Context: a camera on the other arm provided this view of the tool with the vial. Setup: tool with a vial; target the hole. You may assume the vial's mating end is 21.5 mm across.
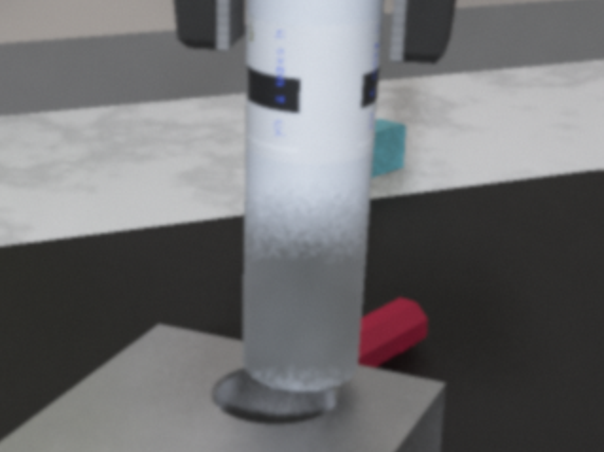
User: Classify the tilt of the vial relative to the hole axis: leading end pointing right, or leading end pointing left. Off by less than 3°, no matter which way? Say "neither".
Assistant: neither
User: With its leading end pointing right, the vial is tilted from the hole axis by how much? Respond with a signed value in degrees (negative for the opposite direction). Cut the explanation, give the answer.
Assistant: -1
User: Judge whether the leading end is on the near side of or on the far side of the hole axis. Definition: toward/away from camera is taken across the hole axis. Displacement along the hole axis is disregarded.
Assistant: Far side
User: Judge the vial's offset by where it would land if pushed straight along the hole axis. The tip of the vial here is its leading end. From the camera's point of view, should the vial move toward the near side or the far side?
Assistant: Toward the near side.
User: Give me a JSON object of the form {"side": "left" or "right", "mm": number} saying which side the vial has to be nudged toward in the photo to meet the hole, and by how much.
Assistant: {"side": "left", "mm": 5}
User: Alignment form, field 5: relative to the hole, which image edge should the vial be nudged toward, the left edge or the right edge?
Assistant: Left edge
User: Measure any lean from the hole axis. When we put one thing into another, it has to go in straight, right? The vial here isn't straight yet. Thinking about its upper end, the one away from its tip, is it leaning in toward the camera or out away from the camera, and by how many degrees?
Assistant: In toward the camera, 2 degrees.
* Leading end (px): (299, 367)
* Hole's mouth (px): (275, 392)
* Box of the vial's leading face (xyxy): [248, 343, 351, 392]
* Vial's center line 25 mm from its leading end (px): (305, 242)
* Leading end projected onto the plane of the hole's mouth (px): (299, 381)
